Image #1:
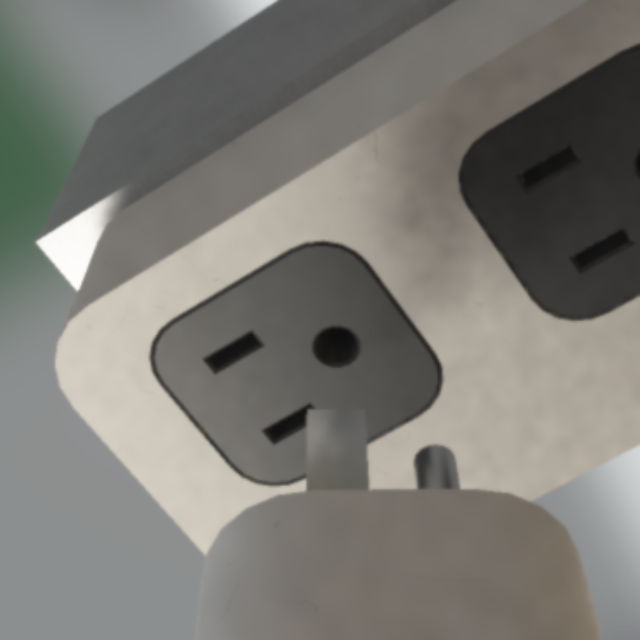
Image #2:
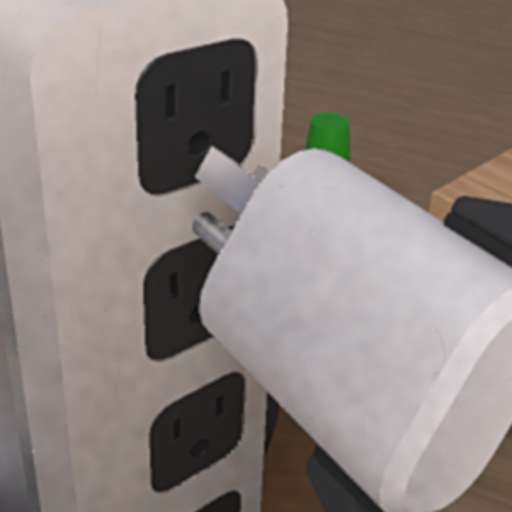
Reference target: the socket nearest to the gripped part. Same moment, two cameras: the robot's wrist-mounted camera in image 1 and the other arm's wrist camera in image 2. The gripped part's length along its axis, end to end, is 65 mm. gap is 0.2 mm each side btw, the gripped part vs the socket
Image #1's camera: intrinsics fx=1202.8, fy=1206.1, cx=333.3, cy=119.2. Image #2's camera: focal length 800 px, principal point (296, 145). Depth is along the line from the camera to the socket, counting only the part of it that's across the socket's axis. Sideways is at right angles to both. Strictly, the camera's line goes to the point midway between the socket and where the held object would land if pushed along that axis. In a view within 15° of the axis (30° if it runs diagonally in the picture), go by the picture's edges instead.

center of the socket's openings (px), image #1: (297, 369)
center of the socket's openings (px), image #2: (199, 118)
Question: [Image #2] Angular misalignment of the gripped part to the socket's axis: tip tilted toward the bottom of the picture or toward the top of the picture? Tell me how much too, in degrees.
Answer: up, 1°
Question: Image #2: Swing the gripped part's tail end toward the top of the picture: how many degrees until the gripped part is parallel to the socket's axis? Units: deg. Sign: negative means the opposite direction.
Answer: 1
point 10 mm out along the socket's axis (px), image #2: (228, 138)
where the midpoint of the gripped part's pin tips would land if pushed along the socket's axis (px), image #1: (377, 378)
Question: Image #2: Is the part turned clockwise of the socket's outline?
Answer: Yes.
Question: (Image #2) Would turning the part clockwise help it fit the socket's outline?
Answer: No.
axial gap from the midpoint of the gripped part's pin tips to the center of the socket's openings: 15.6 mm
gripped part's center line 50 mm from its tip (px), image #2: (407, 349)
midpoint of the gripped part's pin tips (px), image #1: (381, 459)
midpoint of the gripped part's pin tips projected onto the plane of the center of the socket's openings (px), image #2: (171, 160)
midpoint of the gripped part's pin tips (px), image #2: (216, 194)
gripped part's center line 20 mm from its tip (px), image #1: (391, 593)
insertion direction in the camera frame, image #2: [-0.63, -0.40, 0.66]
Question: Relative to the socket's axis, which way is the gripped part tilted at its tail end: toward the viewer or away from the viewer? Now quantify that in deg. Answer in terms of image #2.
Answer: toward, 1°
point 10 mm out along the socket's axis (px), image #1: (294, 418)
